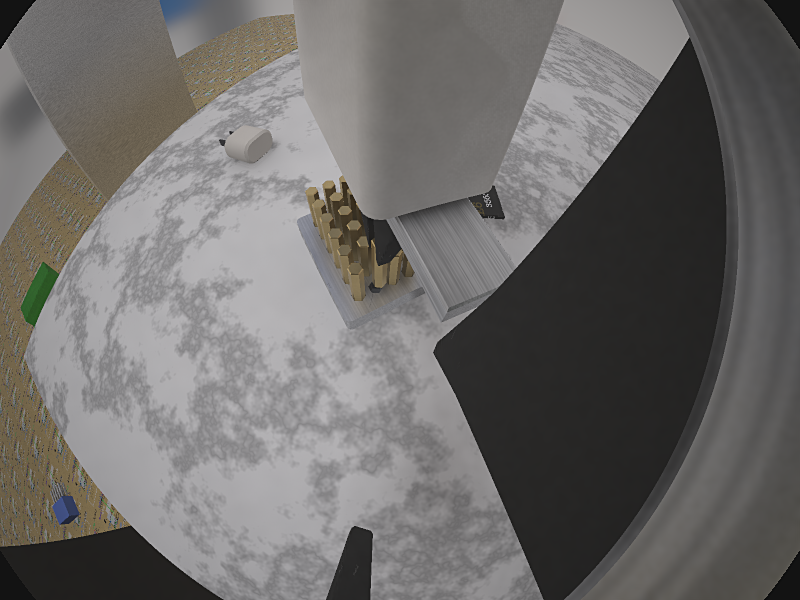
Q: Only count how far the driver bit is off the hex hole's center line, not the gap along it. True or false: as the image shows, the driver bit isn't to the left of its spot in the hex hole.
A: True
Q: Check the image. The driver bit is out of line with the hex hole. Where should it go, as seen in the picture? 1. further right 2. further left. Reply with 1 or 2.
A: 2
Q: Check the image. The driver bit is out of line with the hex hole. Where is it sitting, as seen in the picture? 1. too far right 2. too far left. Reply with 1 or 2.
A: 1
